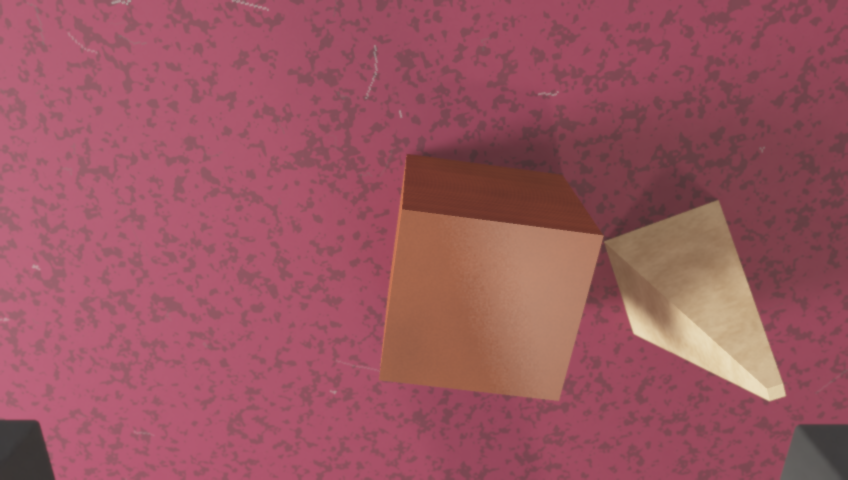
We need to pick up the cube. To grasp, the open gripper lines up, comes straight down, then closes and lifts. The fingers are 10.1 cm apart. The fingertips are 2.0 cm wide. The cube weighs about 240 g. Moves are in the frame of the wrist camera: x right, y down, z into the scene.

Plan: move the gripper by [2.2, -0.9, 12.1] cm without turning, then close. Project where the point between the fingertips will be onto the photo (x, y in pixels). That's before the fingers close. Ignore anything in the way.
[487, 314]

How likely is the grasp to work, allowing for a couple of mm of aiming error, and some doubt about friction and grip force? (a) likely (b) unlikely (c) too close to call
b

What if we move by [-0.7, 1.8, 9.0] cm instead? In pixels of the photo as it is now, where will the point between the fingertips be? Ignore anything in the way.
[396, 422]

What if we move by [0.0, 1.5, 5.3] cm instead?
[420, 457]
